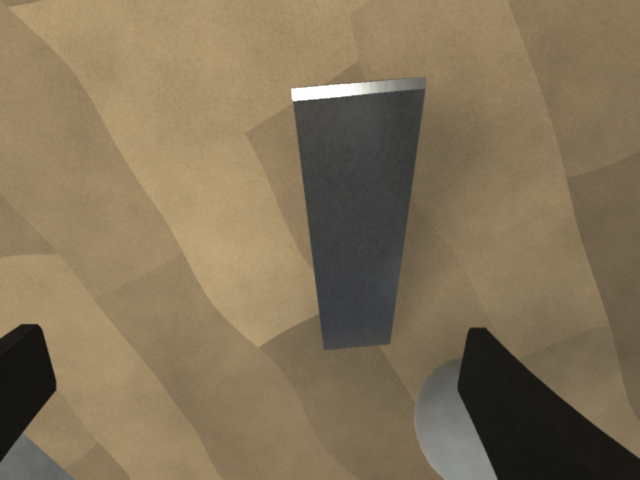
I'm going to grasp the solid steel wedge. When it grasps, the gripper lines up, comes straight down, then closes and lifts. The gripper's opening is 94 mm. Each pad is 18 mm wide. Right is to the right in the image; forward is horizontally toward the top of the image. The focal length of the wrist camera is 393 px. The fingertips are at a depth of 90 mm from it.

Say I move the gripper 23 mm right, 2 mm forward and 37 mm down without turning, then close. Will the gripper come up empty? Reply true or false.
false
